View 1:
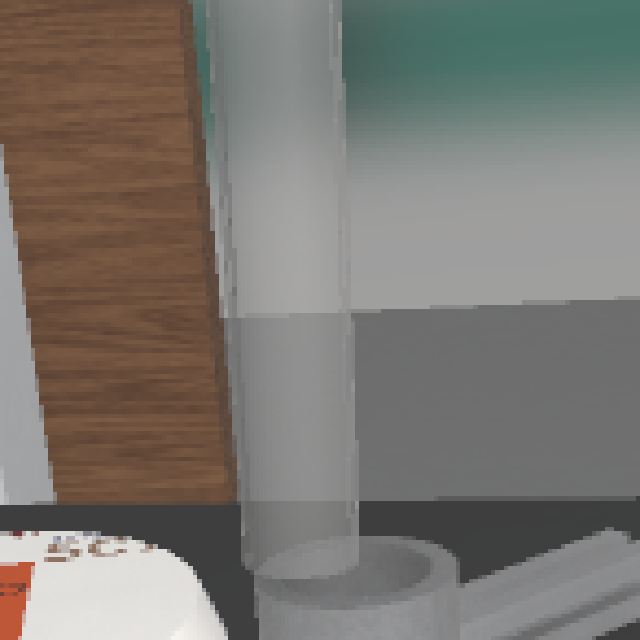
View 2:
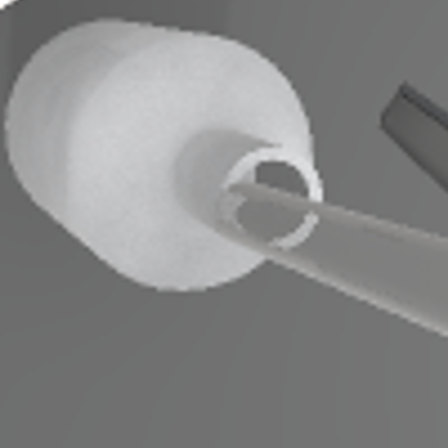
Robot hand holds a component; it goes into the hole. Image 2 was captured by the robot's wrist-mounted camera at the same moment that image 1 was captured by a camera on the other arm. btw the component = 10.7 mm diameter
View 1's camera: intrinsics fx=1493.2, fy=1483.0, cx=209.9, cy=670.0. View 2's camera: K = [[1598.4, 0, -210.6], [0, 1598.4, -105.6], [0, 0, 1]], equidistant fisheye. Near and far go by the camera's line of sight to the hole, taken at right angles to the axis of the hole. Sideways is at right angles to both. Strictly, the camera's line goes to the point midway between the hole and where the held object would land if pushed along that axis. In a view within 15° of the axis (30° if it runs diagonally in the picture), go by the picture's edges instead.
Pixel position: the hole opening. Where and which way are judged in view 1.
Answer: [355, 569]
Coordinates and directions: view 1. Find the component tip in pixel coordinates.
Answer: [302, 560]
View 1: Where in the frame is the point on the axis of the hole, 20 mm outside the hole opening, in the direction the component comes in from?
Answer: [341, 351]
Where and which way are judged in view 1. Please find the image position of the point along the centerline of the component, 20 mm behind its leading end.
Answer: [290, 342]
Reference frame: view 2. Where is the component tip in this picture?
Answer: [243, 212]
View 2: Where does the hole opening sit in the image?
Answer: [271, 200]
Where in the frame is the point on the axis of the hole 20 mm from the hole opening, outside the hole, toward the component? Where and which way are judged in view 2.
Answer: [311, 219]
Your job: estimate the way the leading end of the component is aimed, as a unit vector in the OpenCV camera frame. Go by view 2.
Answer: [-0.01, 0.09, 1.00]
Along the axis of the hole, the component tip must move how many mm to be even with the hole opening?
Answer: 0.4 mm
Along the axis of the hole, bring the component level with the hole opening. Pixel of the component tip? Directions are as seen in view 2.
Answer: [243, 212]
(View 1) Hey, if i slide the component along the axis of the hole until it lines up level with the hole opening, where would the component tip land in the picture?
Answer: [302, 564]
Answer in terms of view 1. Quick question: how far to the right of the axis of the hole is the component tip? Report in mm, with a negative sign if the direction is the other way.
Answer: -4.8
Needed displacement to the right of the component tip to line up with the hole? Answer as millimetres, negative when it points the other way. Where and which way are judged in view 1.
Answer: 4.8
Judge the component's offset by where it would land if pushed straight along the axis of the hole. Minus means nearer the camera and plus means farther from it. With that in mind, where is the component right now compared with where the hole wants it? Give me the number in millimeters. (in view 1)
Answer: +2.4 mm
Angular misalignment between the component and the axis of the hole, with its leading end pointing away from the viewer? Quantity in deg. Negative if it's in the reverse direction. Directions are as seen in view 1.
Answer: -2
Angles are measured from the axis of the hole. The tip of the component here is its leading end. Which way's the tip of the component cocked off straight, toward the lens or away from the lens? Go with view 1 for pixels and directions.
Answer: Toward
